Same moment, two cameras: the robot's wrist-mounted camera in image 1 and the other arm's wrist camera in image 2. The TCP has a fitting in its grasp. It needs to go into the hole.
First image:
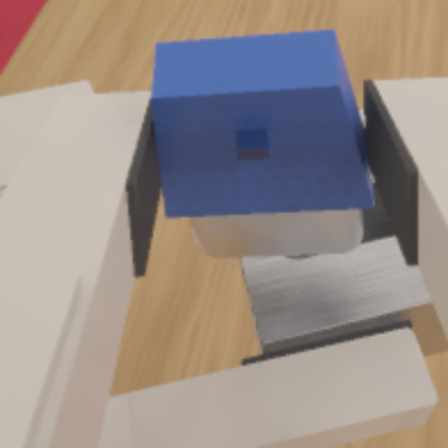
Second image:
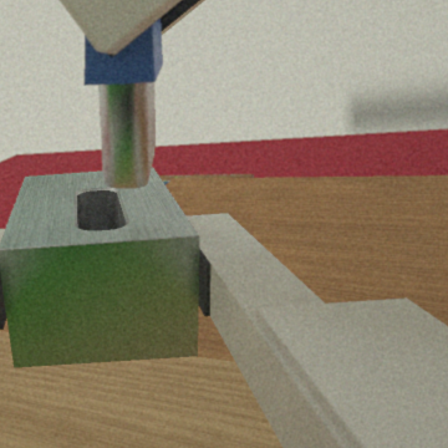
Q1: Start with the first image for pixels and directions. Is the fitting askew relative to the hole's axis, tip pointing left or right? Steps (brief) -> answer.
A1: Tip at (279, 233)
30 mm back along its center line: (260, 143)
If it were straight, that would be at (270, 140)
The difference has a component of 9.5 px left
At about 6.85 px/mm, that's 9.5 / 6.85 = 1.4 mm
Its tail end leans asin(1.4 / 30) = 3° that way, so its tip points right
=> Right
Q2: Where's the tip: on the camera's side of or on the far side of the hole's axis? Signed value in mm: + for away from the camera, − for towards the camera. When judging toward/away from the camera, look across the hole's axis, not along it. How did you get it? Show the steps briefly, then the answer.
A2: The first image: tip at (279, 233), hole at (350, 214)
The second image: tip at (132, 166), hole at (99, 206)
Let g be the gap along the axis, d the offset away from the first image's camera, and s the offset to the right in the first image
s ≈ -13.0 mm
In the first image it looks -4.2 mm out along the axis: 0.46 g + 0.89 d + 0.08 s = -4.2
In the second image it looks 8.2 mm out along the axis: 0.94 g + 0.08 d + 0.33 s = 8.2
Solving: g = 14.2 mm, d = -10.9 mm
=> -10.9
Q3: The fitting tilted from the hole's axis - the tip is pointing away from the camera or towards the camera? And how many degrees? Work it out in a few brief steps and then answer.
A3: Tip at (279, 233)
30 mm back along its center line: (260, 143)
If it were straight, that would be at (270, 140)
The difference has a component of 2.3 px towards the camera
At about 5.86 px/mm, that's 2.3 / 5.86 = 0.4 mm
Its tail end leans asin(0.4 / 30) = 1° that way, so its tip points away from the camera
=> Away, 1°
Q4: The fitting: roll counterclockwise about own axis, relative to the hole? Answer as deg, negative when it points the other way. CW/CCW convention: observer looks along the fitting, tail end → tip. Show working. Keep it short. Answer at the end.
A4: Across its tip, its midline runs from (202, 236) to (358, 229)
Matched to the hole, that would run from (203, 253) to (354, 213)
So it's rolled about 13° clockwise
=> -13
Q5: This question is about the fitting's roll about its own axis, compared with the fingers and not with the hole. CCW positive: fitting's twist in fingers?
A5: -2°
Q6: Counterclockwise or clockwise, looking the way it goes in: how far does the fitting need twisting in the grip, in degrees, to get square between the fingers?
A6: counterclockwise, 2 degrees
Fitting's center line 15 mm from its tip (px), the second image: (130, 96)
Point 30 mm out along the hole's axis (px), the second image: (91, 88)
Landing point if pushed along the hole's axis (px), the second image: (134, 226)
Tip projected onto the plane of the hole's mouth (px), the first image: (282, 267)
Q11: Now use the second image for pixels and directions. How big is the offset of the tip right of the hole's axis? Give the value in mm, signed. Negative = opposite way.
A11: 8.2
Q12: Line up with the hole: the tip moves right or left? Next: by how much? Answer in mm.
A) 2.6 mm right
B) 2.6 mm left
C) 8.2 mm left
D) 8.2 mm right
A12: C
